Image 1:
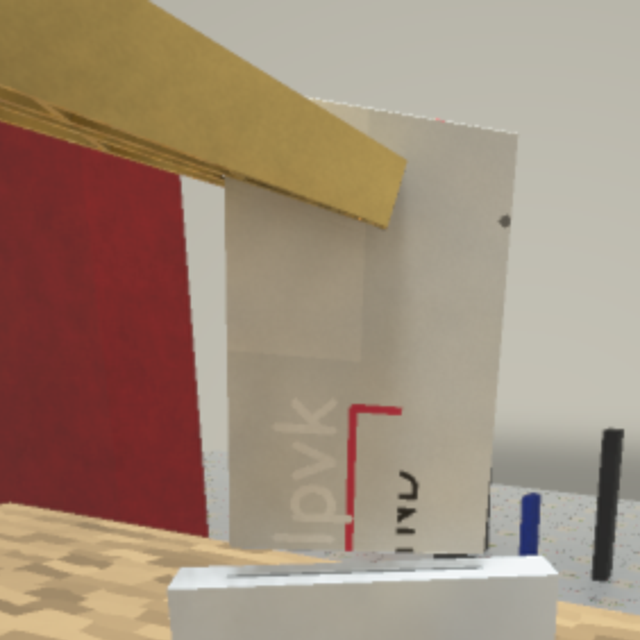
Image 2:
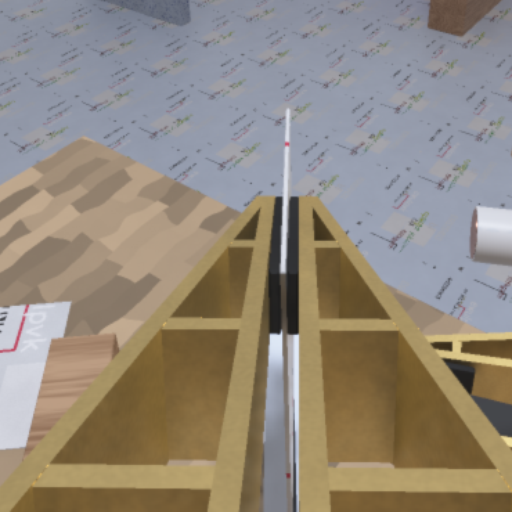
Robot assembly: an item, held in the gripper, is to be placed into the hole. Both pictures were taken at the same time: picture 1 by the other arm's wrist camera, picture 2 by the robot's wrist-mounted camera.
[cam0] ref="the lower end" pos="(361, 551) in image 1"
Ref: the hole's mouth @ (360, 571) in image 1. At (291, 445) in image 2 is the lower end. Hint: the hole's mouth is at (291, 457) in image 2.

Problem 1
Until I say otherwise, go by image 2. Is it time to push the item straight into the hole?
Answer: Not yet. Swing the item's rear end 3° towards the camera, pivoting on its lower end. Then push it straight in.

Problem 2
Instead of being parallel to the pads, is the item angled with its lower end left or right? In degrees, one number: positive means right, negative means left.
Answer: 1
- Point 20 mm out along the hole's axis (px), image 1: (358, 482)
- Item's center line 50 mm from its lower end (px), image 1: (370, 311)
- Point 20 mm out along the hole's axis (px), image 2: (291, 411)
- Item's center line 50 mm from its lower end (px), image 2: (288, 307)
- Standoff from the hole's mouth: 4.7 mm
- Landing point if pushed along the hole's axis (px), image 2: (291, 455)
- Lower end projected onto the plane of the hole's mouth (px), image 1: (362, 571)

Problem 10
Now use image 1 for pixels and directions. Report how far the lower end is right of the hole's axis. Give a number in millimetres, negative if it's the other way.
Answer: 0.5
